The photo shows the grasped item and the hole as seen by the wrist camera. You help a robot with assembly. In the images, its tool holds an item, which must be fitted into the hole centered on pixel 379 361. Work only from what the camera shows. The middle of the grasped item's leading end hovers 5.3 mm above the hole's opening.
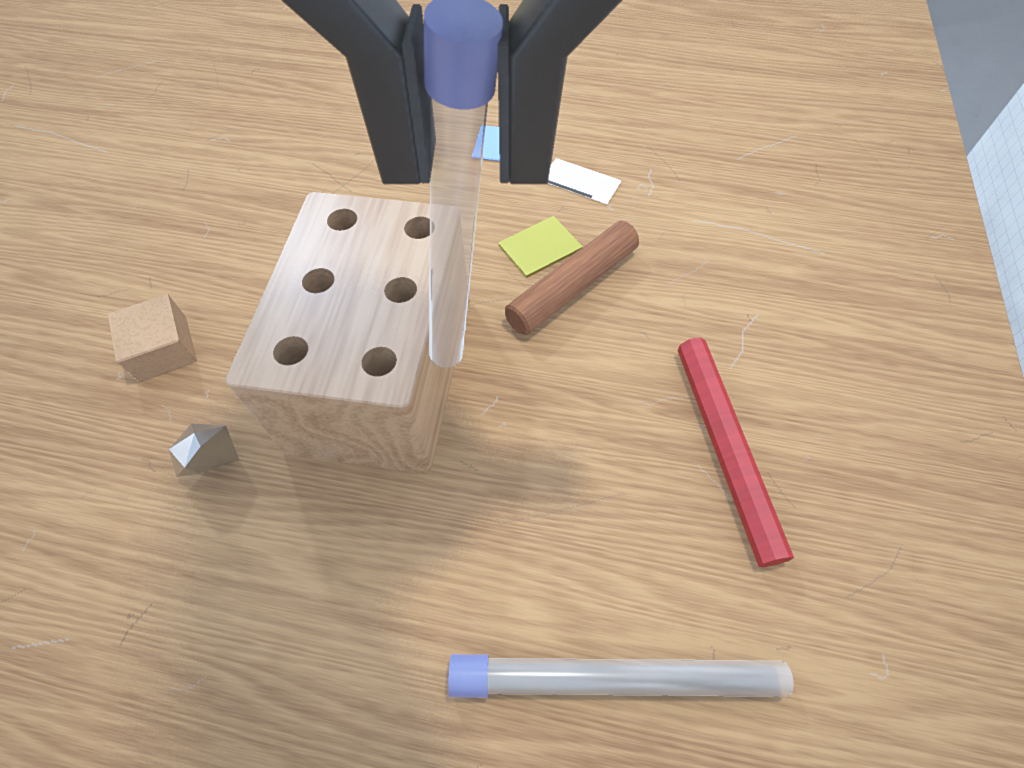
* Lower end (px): [446, 354]
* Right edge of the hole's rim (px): [396, 356]
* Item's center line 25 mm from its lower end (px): [448, 308]
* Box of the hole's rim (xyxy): [361, 346, 396, 376]
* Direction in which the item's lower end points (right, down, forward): [-0.12, 0.46, 0.88]
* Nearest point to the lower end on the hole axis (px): [375, 352]
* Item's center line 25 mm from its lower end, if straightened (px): [436, 304]
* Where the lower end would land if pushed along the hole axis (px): [447, 363]
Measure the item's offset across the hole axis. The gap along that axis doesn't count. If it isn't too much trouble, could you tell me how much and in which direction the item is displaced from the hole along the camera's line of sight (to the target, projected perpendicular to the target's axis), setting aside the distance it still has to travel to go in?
7.5 mm toward the camera
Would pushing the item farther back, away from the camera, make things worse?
No
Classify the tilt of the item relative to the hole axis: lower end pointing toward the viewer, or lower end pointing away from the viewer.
Away
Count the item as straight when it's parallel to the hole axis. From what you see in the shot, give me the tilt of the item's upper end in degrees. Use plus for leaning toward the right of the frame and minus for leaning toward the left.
6°
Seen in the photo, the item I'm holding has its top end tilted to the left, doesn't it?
No
